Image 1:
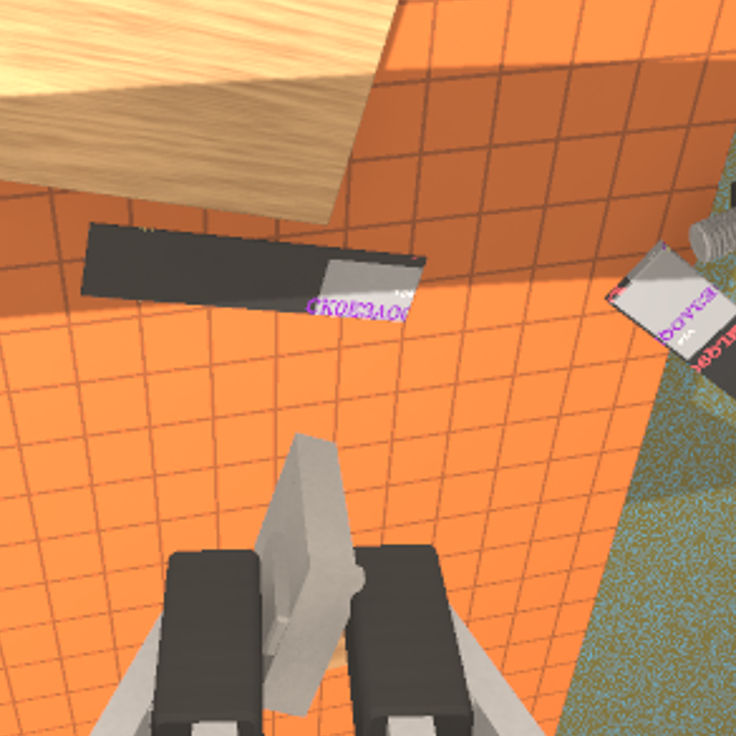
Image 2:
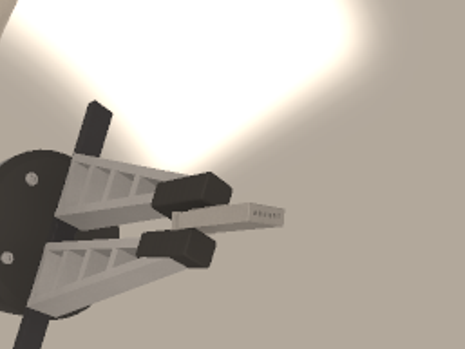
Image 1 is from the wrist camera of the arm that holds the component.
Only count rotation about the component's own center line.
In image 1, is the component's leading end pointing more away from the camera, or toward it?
away
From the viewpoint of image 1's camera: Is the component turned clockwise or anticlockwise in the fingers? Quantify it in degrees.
clockwise, 19°
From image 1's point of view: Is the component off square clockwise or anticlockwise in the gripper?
clockwise
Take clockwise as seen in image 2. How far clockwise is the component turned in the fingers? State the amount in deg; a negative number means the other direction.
-19
